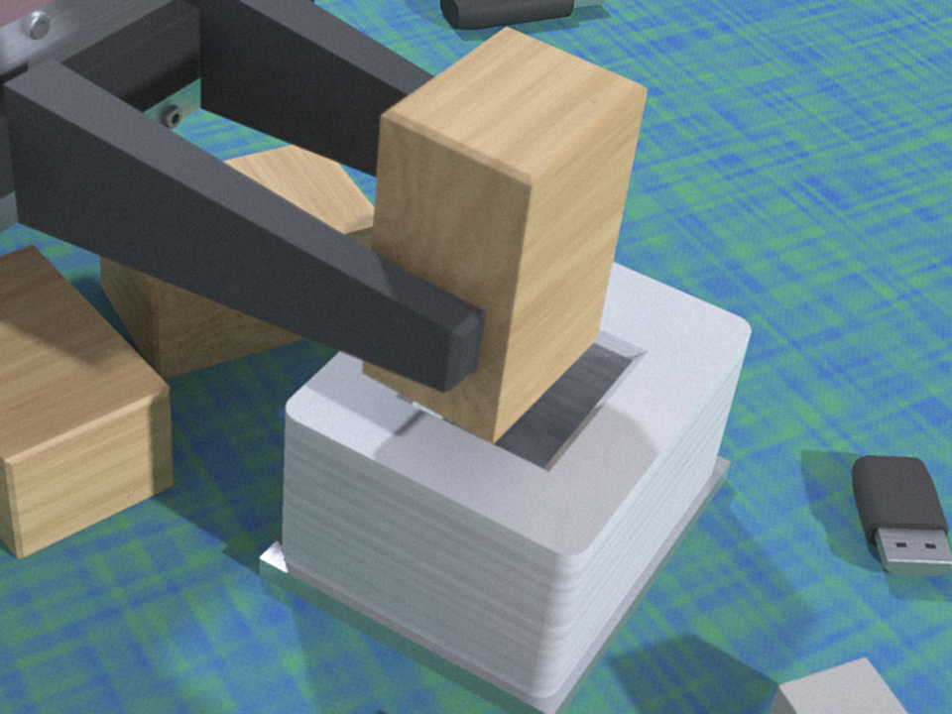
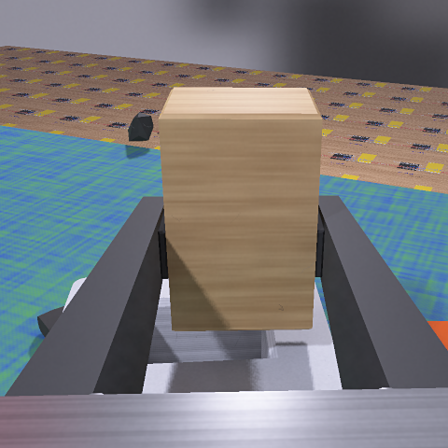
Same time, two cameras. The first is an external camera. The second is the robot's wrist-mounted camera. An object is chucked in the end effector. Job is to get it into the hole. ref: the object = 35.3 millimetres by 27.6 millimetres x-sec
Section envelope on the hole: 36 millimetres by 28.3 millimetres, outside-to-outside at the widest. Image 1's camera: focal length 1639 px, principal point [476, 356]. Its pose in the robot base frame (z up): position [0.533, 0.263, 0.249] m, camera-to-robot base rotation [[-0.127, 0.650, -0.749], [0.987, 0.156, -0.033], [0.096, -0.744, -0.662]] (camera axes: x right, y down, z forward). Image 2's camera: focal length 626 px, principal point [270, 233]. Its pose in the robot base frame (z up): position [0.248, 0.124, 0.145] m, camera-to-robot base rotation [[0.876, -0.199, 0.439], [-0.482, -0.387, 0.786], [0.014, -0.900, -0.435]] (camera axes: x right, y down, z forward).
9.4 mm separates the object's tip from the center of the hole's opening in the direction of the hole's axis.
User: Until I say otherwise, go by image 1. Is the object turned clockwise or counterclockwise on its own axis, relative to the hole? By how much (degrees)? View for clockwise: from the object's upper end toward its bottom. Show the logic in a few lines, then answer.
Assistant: Across its bottom, its midline runs from [423, 329] to [541, 390]
Matched to the hole, that would run from [421, 330] to [543, 389]
So it's rolled about 3° clockwise
Final answer: 3° clockwise
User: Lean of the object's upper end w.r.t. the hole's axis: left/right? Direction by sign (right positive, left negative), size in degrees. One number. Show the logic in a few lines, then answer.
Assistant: Bottom at [481, 359]
50 mm back along its center line: [514, 127]
If it were straight, that would be at [512, 127]
The difference has a component of 1.9 px right
At about 6.27 px/mm, that's 1.9 / 6.27 = 0.3 mm
Its upper end leans asin(0.3 / 50) = 0° that way
Final answer: 0
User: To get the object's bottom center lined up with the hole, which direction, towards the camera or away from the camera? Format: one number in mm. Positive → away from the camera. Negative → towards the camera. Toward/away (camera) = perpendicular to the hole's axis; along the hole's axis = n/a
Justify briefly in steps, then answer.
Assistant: Image 1: bottom at [481, 359], hole at [525, 373]
Image 2: bottom at [242, 303], hole at [202, 326]
Let g be the gap along the axis, d the offset away from image 1's camera, and s the offset to the right in image 1
s ≈ -8.3 mm
In image 1 it looks 1.3 mm out along the axis: 0.75 g + 0.67 d + 0.01 s = 1.3
In image 2 it looks 5.4 mm out along the axis: 0.83 g - 0.22 d + 0.52 s = 5.4
Solving: g = 9.4 mm, d = -8.5 mm
Final answer: 8.5
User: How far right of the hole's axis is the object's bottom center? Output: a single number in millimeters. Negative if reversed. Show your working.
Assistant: Bottom at [481, 359], hole at [525, 373]
Gap along the axis ≈ 9.4 mm
Pushed straight in, it lands at [476, 397]
Its miss has a component of 44.6 px left
Scale that way ≈ 5.39 px/mm
Offset = 44.6 / 5.39 = 8.3 mm
Final answer: -8.3
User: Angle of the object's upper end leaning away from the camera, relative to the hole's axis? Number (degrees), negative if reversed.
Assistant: 0
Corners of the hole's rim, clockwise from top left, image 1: [507, 295], [634, 352], [544, 460], [410, 395]
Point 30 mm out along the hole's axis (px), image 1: [544, 247]
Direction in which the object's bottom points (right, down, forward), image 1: [-0.10, 0.74, 0.66]
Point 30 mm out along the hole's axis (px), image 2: [198, 230]
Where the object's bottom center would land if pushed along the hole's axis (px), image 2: [242, 332]
